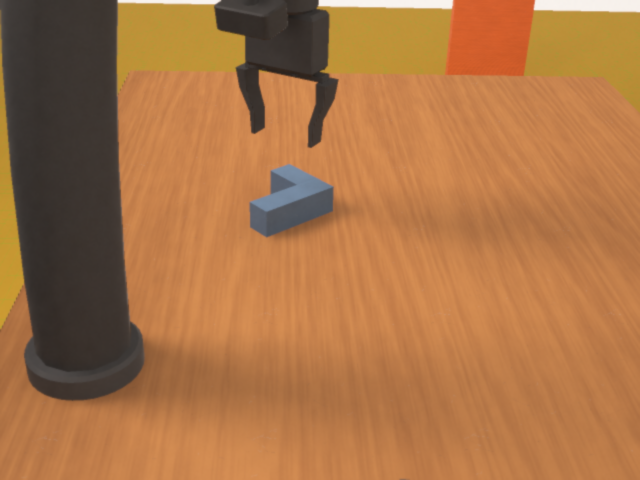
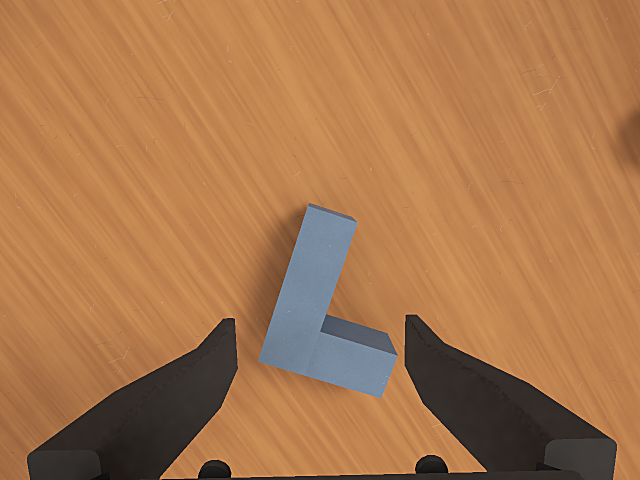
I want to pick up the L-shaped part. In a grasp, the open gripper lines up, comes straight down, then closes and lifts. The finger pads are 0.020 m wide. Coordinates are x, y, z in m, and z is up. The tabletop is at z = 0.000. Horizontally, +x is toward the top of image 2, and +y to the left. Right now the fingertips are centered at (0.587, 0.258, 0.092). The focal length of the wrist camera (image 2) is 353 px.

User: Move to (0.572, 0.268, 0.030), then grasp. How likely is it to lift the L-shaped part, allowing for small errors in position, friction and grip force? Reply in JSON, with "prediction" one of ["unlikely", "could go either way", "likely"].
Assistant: {"prediction": "could go either way"}
